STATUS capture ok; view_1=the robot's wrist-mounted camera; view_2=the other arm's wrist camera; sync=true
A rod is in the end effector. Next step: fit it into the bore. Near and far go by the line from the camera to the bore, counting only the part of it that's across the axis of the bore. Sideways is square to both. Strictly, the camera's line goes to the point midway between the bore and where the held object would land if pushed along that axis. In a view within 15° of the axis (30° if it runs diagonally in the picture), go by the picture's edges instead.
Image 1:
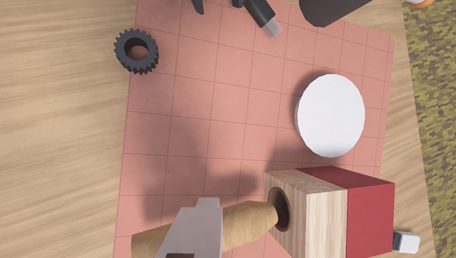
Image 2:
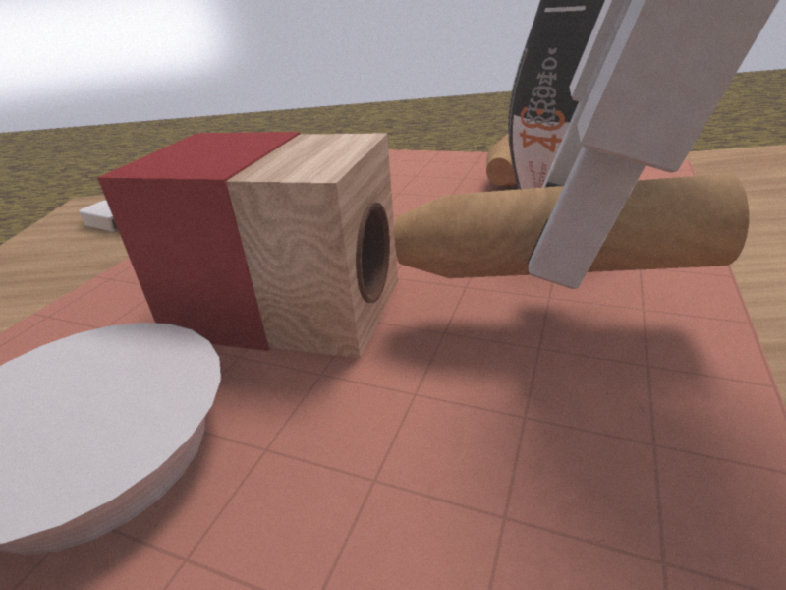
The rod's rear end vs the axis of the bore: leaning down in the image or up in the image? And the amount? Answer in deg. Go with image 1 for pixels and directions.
down, 8°
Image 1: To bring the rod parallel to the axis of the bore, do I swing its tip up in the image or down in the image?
down
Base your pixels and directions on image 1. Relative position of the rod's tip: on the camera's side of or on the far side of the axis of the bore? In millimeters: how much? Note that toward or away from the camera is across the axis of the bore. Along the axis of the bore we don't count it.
camera's side, 5.3 mm
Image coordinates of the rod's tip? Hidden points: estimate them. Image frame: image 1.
(272, 212)
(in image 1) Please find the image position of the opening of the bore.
(277, 208)
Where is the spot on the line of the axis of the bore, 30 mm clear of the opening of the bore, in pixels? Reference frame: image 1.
(246, 213)
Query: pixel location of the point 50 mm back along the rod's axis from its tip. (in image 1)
(215, 231)
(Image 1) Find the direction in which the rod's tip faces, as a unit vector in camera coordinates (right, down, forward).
[0.93, -0.15, 0.33]
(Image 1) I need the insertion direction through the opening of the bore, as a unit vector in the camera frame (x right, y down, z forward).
[0.96, -0.01, 0.29]
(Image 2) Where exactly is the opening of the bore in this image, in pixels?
(376, 253)
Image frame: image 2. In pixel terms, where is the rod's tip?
(398, 240)
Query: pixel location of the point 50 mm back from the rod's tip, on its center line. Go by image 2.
(541, 231)
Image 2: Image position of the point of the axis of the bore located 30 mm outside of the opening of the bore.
(456, 257)
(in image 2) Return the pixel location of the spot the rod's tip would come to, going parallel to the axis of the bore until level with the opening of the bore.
(375, 239)
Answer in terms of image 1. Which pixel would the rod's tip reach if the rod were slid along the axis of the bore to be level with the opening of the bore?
(281, 211)
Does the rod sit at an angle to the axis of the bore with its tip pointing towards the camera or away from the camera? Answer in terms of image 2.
towards
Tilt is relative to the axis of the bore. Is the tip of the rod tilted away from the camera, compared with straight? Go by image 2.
No
